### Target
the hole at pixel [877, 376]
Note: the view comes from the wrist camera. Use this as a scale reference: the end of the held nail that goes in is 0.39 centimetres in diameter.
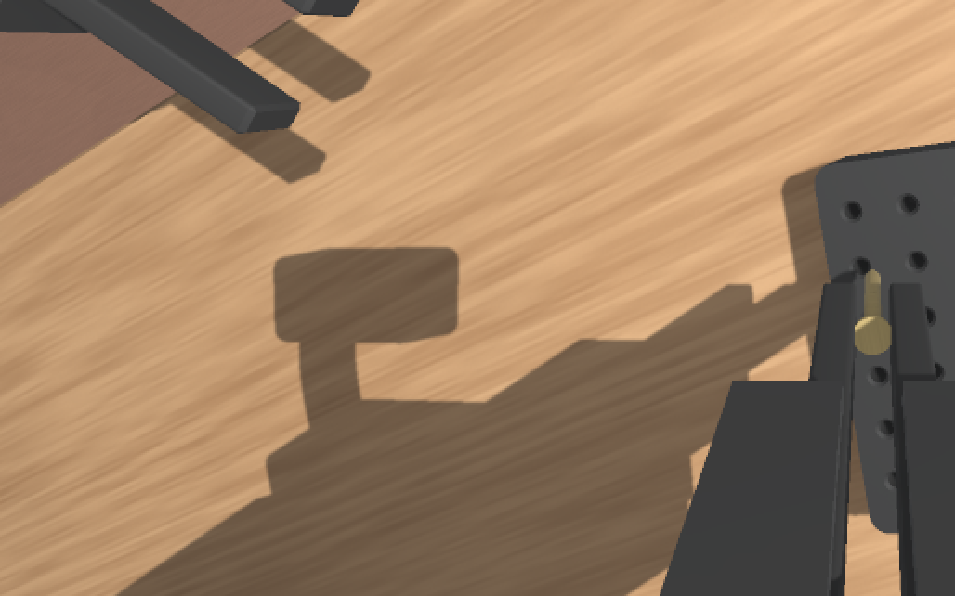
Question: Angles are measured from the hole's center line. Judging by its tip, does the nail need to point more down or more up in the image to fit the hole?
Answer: down
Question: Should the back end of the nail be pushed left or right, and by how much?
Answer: Left, 12°
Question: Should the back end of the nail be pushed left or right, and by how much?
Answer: Left, 12°
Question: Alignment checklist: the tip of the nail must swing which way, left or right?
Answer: right
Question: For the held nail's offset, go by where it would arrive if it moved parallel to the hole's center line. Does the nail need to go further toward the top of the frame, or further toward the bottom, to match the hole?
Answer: Further toward the bottom
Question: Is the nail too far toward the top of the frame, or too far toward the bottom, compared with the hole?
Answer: Too far toward the top
